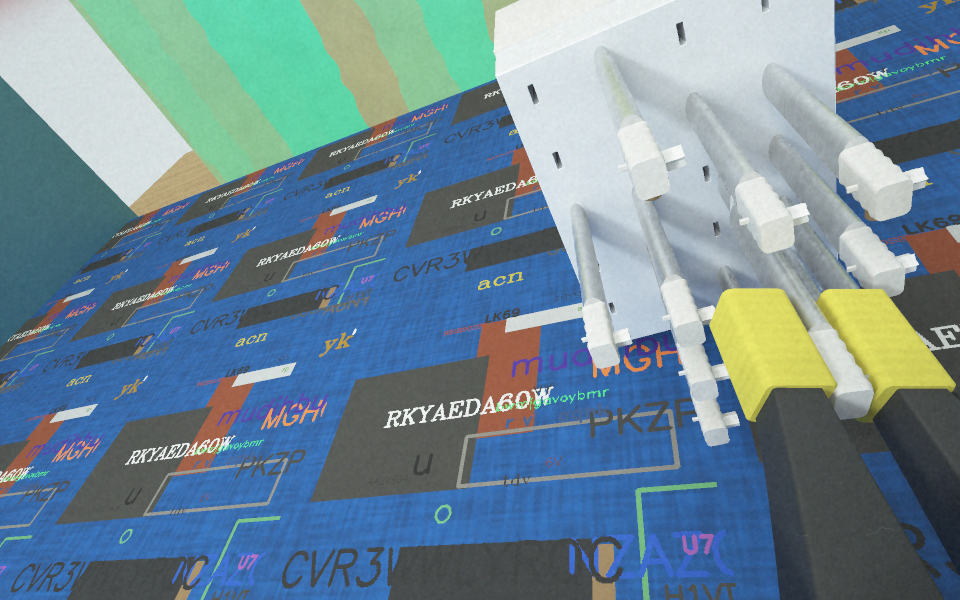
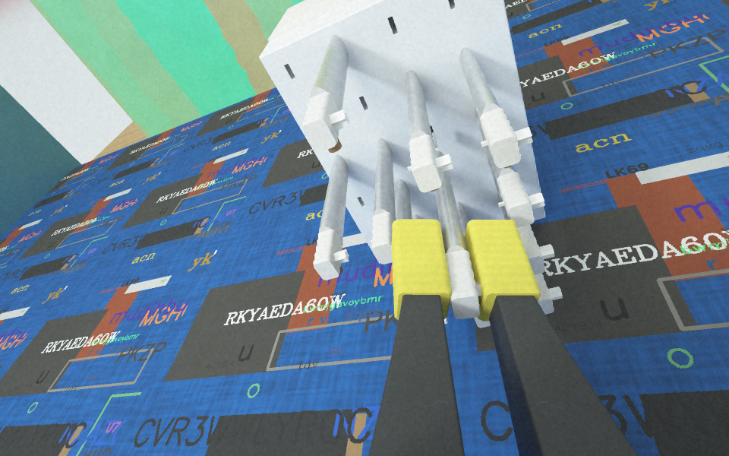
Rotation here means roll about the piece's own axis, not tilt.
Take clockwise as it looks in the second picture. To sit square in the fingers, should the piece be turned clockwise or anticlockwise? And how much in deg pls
Clockwise, 14°
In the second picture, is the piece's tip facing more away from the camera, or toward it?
Away
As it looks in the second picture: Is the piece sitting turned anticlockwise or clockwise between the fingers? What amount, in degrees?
Anticlockwise, 14°
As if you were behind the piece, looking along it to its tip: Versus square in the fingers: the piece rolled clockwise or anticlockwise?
Anticlockwise
